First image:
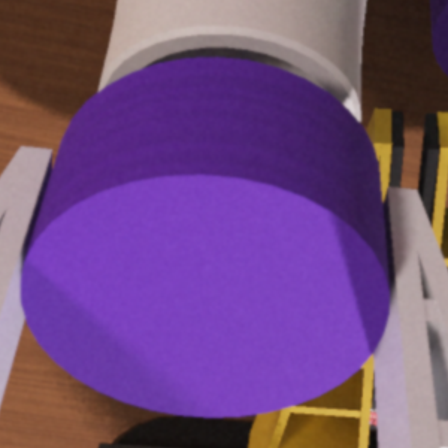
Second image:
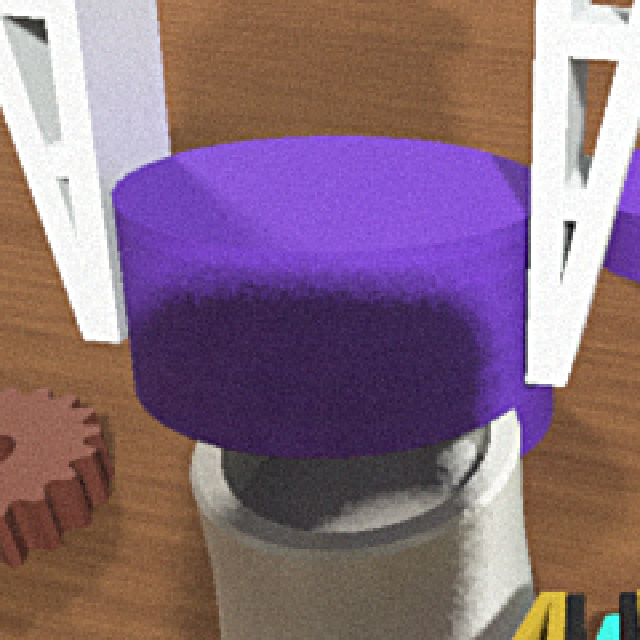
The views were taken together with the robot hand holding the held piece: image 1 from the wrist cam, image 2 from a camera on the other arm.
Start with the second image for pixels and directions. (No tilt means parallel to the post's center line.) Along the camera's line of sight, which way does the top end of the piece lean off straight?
Away from the camera

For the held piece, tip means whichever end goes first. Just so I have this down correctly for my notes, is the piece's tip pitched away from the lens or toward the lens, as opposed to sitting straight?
Toward

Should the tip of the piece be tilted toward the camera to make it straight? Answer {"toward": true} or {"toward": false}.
{"toward": false}

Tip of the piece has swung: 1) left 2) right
1

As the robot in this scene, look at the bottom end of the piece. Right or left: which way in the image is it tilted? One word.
left

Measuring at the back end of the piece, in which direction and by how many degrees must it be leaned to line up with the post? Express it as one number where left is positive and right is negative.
+5°
